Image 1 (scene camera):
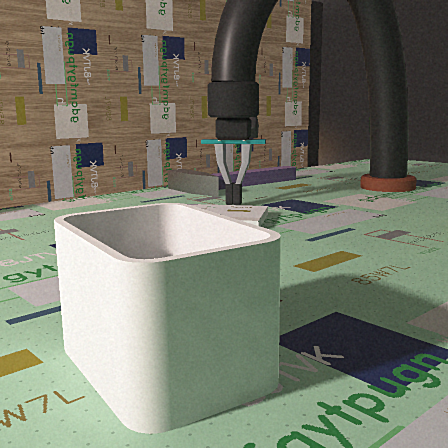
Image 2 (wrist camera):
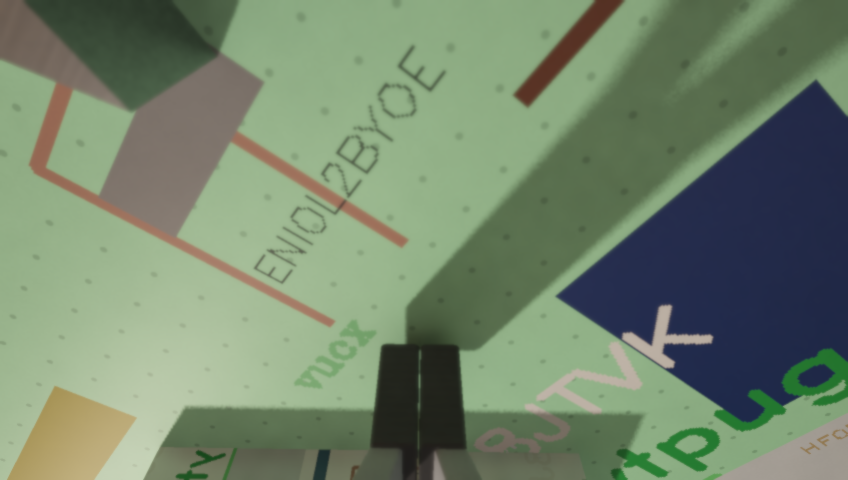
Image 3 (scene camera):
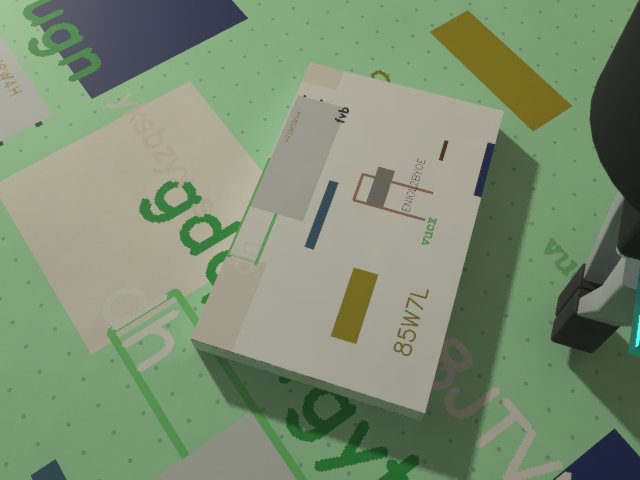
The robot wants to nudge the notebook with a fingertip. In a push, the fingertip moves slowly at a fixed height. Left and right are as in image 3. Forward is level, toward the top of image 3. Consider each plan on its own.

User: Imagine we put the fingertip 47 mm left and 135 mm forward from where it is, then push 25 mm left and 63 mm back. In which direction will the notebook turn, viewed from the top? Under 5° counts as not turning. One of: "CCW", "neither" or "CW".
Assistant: neither

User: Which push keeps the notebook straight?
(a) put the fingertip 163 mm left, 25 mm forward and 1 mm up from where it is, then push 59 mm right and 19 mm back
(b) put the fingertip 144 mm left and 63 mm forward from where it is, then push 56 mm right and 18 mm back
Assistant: (b)

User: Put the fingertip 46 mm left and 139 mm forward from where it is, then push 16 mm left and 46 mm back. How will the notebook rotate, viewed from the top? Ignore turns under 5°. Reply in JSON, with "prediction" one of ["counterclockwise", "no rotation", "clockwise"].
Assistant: {"prediction": "no rotation"}
